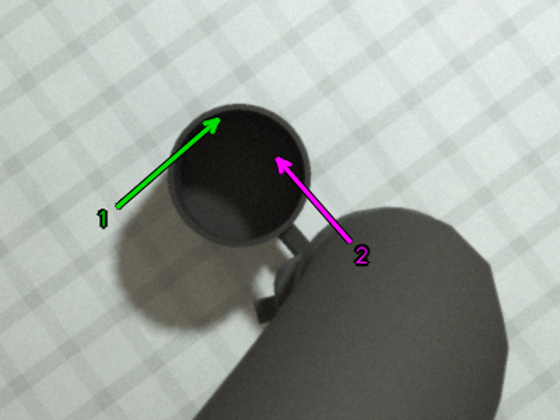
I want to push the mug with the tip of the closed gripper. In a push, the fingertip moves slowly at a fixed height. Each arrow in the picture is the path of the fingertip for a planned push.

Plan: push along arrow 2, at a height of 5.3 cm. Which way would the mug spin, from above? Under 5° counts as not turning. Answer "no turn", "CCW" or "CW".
CCW
